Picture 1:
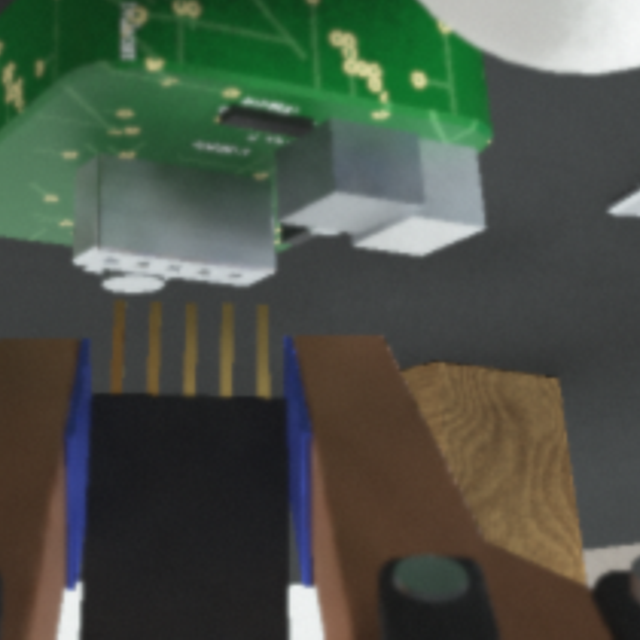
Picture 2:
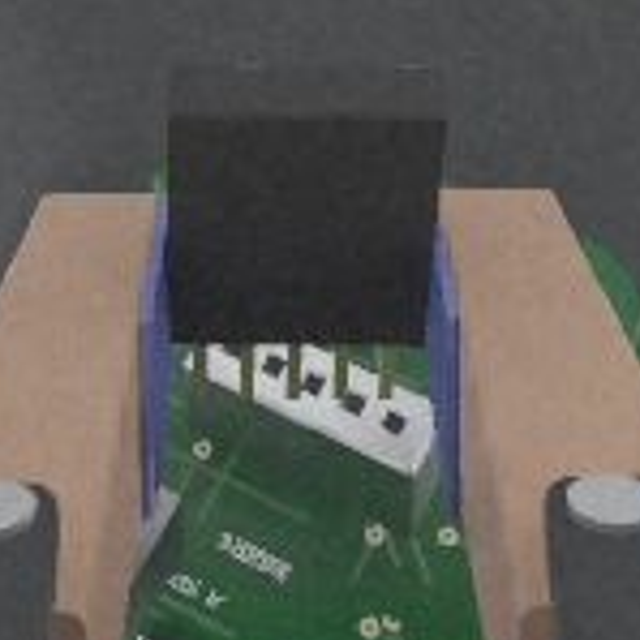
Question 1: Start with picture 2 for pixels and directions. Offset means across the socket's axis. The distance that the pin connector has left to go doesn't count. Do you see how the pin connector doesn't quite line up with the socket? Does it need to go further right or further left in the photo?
It needs to go further right.
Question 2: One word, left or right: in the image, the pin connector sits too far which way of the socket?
left
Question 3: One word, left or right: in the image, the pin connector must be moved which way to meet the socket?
right
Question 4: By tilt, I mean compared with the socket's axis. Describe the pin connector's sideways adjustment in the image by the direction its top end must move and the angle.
Left, 2°
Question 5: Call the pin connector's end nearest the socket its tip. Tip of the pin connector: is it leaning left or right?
Left.
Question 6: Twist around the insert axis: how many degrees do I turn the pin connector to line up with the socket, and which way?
28°, clockwise
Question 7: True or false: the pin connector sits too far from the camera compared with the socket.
False
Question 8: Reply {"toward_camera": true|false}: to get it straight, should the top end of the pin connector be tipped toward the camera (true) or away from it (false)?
{"toward_camera": true}
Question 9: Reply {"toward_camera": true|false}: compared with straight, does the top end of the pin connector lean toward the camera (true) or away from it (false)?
{"toward_camera": false}
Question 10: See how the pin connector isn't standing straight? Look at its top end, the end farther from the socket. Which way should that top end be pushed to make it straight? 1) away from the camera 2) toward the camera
2
